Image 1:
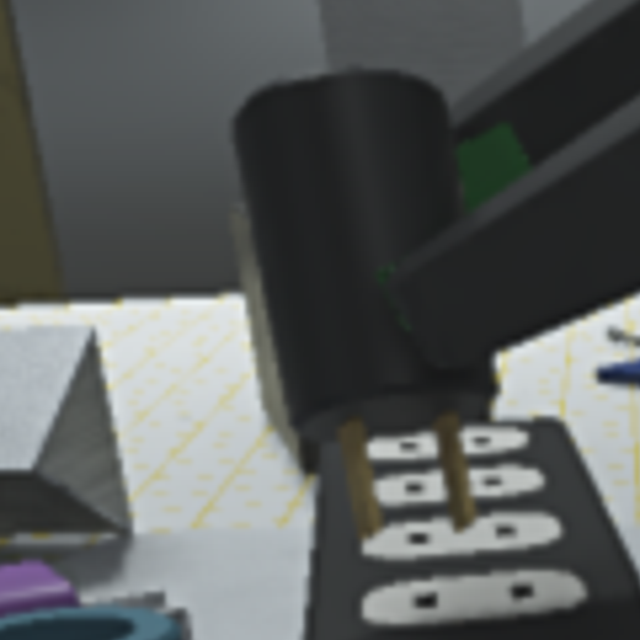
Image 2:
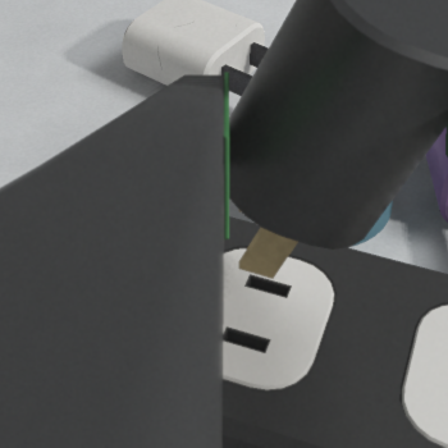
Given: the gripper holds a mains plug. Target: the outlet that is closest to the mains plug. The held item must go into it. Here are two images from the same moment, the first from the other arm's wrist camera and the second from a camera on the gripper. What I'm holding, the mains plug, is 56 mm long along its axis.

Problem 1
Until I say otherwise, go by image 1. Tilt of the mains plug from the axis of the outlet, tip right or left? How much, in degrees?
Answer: 3° right
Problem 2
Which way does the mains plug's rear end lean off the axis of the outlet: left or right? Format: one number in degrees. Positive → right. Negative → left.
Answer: -3
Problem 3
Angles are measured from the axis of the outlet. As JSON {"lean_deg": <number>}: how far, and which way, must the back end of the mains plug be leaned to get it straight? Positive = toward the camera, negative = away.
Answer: {"lean_deg": 22}
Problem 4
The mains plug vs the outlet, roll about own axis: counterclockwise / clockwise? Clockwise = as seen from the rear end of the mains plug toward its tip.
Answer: Counterclockwise
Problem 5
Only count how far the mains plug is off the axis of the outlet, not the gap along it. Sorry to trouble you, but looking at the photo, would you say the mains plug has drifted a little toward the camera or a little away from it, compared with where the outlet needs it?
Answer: toward
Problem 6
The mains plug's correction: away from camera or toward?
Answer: Away from the camera.
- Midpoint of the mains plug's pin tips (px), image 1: [419, 533]
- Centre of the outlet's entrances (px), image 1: [474, 596]
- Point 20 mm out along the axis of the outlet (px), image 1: [454, 447]
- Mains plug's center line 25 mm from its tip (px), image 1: [383, 344]
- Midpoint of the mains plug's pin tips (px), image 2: [254, 242]
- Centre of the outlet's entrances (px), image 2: [257, 312]
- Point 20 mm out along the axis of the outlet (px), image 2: [262, 225]
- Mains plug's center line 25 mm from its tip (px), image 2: [317, 144]
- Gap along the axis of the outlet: 10 mm
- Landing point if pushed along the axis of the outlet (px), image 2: [252, 283]
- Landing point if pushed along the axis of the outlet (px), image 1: [429, 605]
